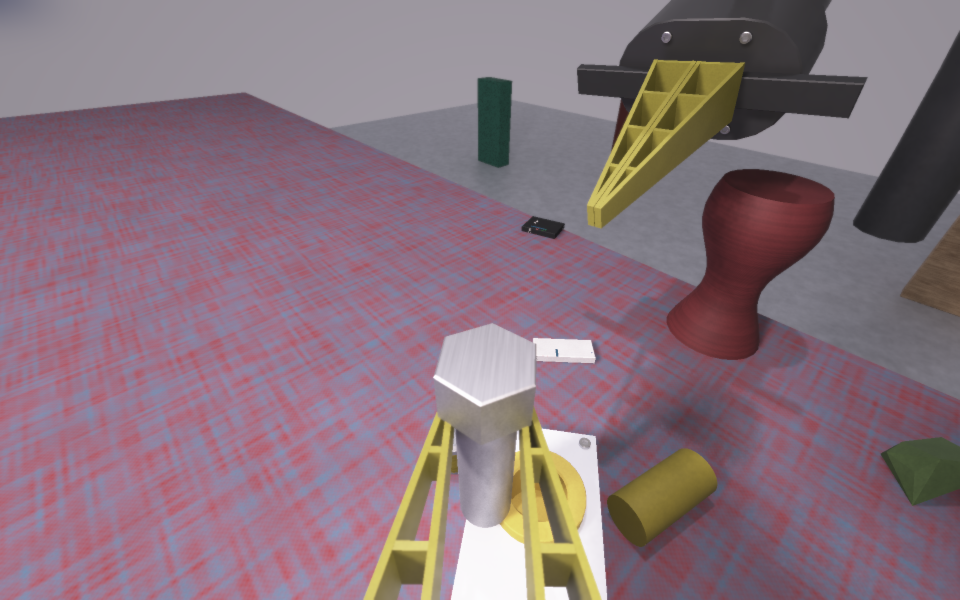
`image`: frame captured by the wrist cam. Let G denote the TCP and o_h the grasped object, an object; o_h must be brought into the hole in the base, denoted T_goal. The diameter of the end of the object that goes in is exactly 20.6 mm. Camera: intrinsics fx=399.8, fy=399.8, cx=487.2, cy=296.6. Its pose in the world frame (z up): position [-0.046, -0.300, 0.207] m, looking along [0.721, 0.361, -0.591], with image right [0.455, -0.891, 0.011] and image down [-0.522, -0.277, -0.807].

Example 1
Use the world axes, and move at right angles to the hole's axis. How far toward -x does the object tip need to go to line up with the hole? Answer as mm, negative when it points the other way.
-14.5
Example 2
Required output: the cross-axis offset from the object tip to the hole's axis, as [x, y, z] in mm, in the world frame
[14.5, -17.5, 0.0]
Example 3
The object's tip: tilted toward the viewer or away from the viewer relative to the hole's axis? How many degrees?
1 deg away
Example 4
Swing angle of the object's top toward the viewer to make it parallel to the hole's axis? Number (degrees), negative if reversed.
-1
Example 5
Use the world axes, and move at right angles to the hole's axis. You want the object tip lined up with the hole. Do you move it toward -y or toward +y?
-y
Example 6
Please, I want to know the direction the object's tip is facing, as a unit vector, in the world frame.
[0.02, 0.01, -1.00]
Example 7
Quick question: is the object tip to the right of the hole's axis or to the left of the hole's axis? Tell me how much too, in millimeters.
21.3 mm left
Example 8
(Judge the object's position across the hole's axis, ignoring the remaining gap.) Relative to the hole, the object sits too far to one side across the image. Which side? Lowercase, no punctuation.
left
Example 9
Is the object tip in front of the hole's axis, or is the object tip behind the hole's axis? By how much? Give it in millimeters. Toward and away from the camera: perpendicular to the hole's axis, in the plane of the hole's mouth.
8.0 mm in front
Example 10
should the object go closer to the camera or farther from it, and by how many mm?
farther from the camera, 8.0 mm
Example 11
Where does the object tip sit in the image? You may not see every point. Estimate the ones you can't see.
(485, 501)
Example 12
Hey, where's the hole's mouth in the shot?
(538, 490)
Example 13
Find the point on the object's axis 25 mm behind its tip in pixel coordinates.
(485, 468)
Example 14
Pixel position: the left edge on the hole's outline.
(510, 485)
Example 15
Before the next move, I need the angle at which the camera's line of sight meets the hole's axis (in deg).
29
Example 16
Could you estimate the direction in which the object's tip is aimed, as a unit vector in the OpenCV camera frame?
[-0.01, 0.79, 0.61]
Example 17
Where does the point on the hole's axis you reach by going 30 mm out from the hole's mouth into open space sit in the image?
(545, 448)
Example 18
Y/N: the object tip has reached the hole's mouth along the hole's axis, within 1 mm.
Yes
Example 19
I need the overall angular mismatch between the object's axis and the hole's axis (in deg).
1
